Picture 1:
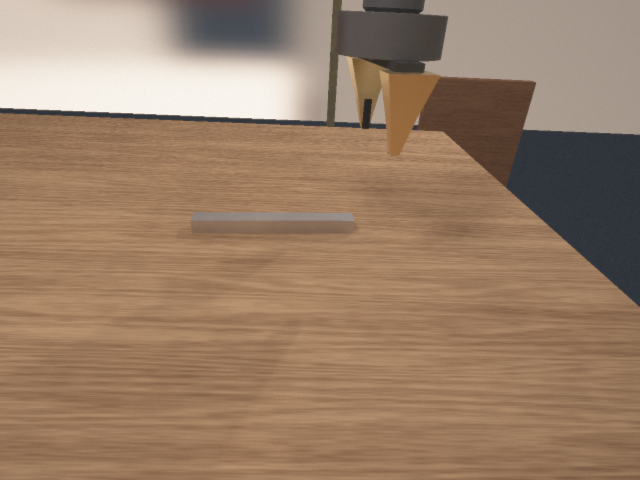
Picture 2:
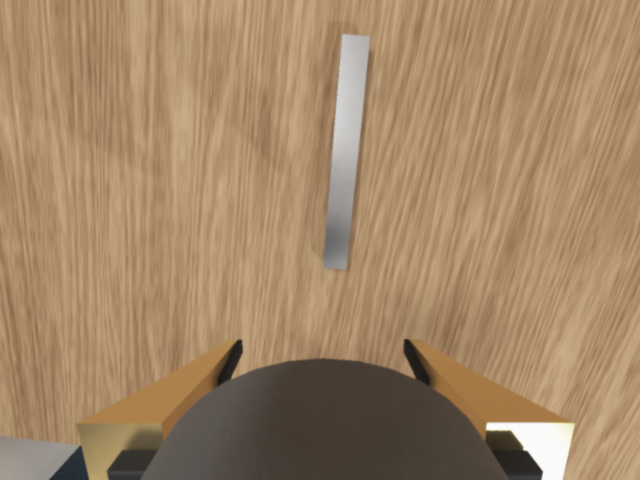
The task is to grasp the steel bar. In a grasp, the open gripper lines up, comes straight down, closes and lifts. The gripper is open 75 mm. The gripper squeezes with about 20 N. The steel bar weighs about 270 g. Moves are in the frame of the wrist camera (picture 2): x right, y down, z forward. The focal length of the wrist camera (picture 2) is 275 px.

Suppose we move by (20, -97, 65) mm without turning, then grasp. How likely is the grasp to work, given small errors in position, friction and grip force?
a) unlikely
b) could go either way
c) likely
c
